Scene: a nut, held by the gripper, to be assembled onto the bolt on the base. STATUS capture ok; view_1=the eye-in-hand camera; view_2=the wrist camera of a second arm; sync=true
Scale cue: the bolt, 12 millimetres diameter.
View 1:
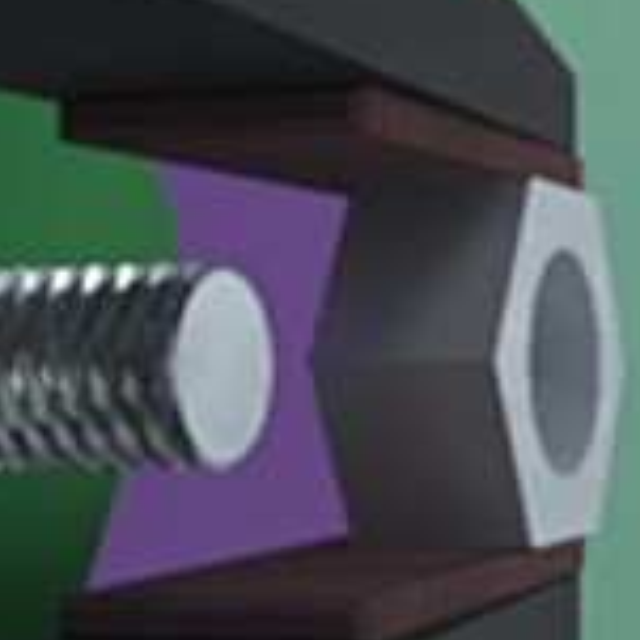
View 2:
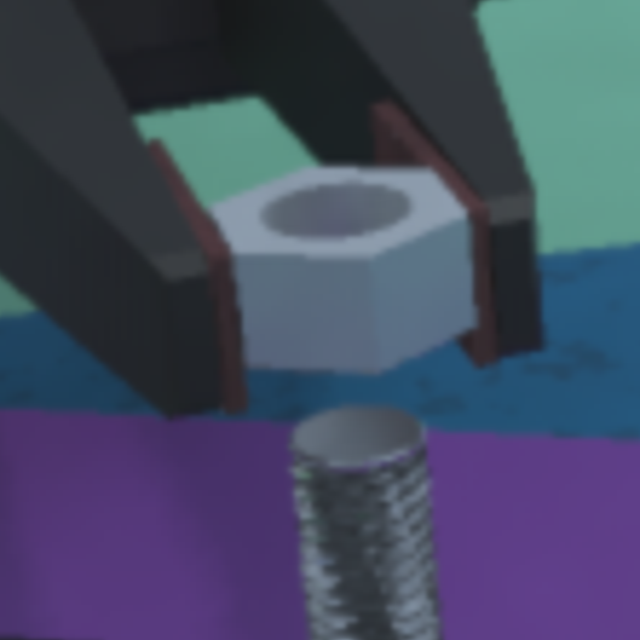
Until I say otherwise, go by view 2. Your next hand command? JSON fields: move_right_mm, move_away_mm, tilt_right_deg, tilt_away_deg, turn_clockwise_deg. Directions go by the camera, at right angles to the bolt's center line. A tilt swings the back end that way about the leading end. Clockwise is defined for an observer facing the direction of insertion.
{"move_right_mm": 0.0, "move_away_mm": 0.0, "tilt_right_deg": 0, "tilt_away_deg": 0, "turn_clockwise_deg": 0}
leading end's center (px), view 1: (391, 364)
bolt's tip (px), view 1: (226, 366)
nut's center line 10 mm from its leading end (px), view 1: (563, 363)
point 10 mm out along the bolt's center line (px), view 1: (391, 364)
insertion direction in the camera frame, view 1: [-0.98, 0.01, 0.20]
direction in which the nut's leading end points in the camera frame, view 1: [-0.98, 0.01, 0.20]
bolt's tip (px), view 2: (357, 432)
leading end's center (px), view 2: (346, 324)
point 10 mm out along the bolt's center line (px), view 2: (347, 325)
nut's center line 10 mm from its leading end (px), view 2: (336, 212)
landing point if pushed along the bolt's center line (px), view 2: (357, 432)
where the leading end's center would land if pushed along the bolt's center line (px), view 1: (226, 366)
